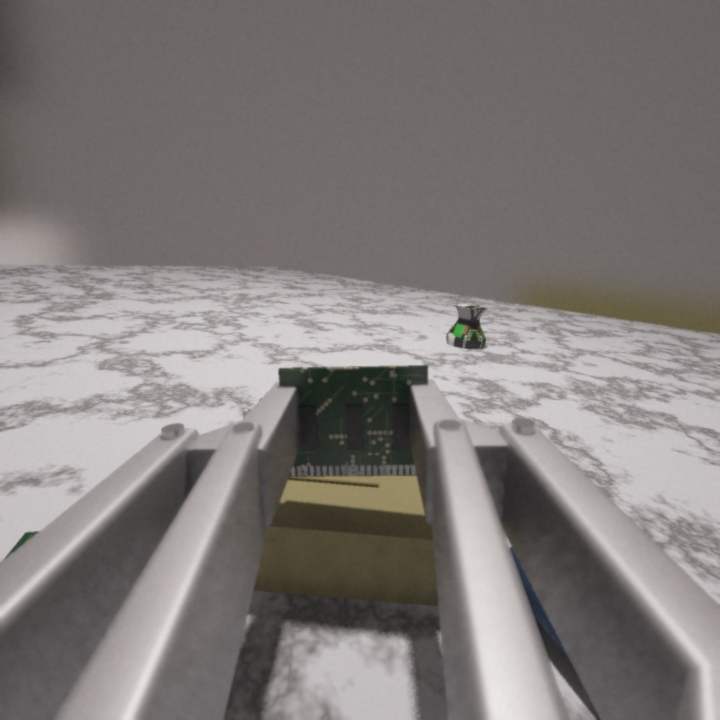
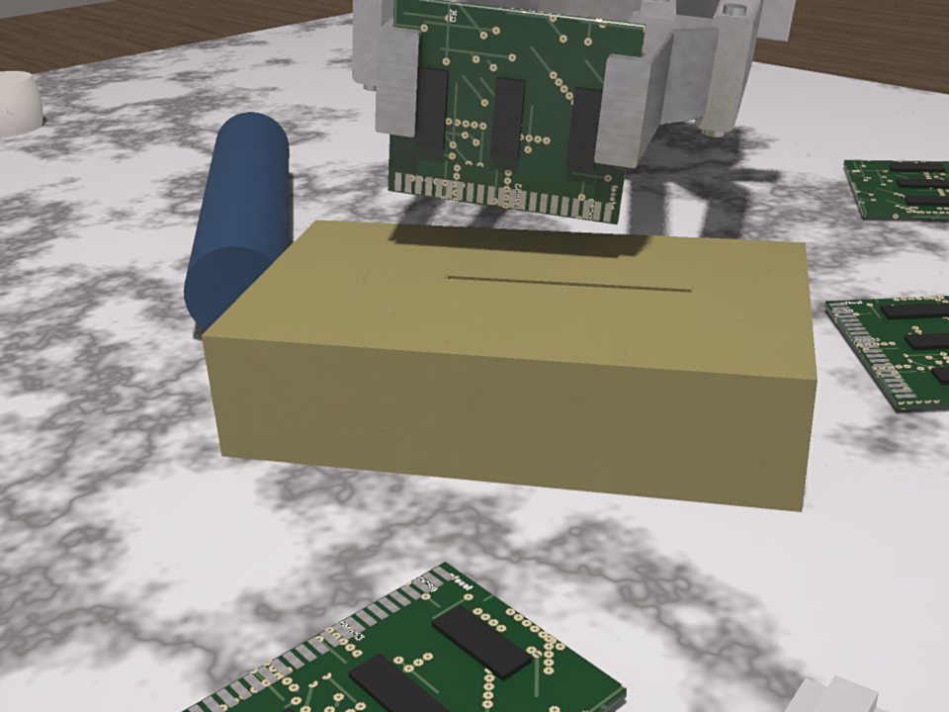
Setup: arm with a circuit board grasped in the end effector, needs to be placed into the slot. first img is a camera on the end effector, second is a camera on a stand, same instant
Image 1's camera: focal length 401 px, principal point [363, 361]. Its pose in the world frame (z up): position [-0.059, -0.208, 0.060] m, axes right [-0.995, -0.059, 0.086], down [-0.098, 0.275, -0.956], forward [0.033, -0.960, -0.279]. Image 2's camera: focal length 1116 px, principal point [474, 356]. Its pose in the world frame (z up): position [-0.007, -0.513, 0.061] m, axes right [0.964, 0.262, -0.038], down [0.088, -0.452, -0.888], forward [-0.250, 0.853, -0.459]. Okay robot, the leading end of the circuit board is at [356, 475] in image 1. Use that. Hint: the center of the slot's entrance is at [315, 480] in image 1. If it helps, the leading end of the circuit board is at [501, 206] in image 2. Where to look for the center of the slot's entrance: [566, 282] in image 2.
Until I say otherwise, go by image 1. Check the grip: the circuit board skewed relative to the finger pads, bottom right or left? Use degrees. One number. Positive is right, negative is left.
0
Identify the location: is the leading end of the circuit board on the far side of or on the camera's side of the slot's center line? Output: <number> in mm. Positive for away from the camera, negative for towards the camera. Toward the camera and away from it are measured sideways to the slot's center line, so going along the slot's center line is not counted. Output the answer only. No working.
-11.2
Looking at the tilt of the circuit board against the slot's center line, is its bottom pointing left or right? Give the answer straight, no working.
right
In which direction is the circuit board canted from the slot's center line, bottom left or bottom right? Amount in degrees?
right, 6°
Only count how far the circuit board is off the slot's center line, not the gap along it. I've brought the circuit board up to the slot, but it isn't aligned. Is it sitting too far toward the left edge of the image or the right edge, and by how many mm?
The right edge, 13.5 mm
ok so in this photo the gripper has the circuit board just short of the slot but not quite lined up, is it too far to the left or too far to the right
too far to the right
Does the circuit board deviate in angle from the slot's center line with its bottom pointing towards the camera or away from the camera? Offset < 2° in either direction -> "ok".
ok
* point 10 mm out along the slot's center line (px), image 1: [317, 454]
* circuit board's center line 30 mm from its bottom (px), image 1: [353, 386]
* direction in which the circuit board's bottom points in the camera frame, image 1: [0.02, 0.96, 0.28]
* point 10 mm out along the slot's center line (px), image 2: [566, 230]
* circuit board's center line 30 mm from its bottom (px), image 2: [515, 45]
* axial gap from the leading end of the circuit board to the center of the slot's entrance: 10.0 mm
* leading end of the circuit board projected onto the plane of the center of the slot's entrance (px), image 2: [502, 256]
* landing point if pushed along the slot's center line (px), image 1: [354, 502]
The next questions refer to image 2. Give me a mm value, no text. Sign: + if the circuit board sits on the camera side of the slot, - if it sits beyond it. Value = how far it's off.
-13.0
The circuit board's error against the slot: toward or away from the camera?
Away
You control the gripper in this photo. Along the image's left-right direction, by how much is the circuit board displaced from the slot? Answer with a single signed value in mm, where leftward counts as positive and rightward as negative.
+11.8 mm
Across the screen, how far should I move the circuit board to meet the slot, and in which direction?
11.8 mm to the right
